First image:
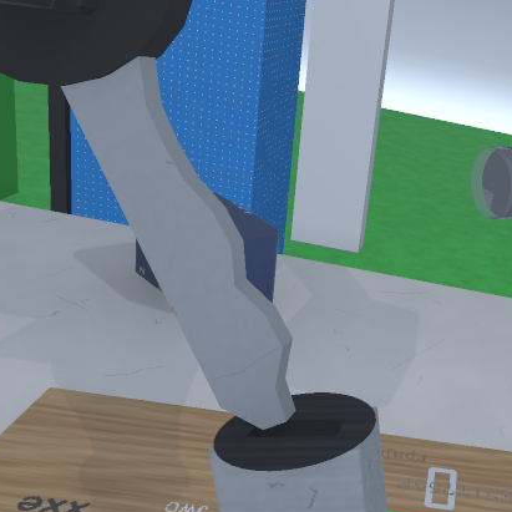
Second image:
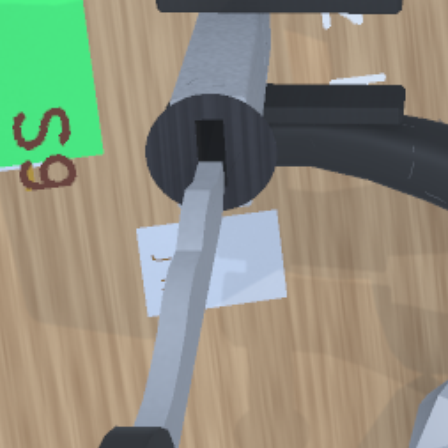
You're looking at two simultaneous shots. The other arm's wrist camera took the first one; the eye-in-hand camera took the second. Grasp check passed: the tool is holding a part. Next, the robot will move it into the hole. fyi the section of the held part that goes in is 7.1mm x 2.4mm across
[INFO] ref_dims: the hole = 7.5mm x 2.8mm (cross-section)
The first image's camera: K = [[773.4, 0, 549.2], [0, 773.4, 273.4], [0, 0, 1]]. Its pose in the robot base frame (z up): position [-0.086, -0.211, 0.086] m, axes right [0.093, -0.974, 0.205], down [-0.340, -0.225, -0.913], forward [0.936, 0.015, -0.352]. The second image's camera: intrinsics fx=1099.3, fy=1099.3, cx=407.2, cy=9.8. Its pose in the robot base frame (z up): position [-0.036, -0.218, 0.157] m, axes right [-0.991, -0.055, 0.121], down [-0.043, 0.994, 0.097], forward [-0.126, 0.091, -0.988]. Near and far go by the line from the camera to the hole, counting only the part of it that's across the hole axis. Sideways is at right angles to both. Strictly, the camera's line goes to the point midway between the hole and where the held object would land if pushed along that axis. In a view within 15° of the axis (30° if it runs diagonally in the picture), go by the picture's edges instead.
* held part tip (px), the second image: (211,169)
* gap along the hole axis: 1 mm
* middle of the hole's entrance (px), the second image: (211,153)
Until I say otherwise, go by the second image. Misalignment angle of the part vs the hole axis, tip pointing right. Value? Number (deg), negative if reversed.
0
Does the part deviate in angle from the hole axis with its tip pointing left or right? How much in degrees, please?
0°
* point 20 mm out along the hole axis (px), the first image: (265,195)
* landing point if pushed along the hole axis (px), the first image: (281,428)
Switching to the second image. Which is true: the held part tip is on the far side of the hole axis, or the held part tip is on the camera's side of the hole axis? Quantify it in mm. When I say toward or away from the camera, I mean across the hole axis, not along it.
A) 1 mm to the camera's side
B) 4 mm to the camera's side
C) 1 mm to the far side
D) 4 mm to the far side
C
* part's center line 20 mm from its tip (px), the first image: (172,197)
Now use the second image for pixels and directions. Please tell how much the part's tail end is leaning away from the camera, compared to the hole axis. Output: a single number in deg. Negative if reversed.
20
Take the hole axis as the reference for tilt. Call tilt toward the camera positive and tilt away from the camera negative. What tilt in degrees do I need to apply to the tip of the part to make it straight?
-20°
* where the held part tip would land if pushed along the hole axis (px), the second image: (212,166)
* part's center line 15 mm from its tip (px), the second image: (185,292)
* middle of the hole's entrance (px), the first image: (297,428)
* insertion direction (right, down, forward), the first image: [0.02, 0.95, 0.31]
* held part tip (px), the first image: (279,419)
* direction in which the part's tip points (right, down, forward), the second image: [0.01, -0.62, 0.79]
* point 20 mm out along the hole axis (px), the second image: (189,260)
